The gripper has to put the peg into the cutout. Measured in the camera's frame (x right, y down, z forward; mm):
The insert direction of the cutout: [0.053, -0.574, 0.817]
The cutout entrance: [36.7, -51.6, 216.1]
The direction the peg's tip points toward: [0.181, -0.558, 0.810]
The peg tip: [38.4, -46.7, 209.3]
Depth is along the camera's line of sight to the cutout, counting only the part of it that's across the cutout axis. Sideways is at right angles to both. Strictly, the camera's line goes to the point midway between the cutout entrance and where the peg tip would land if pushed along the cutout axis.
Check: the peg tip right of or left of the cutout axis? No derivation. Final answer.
right
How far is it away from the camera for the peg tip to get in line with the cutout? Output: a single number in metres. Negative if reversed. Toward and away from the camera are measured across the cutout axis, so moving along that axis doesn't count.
-0.001
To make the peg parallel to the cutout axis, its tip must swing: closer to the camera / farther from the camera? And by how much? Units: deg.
closer, 3°
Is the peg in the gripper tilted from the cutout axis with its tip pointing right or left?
right
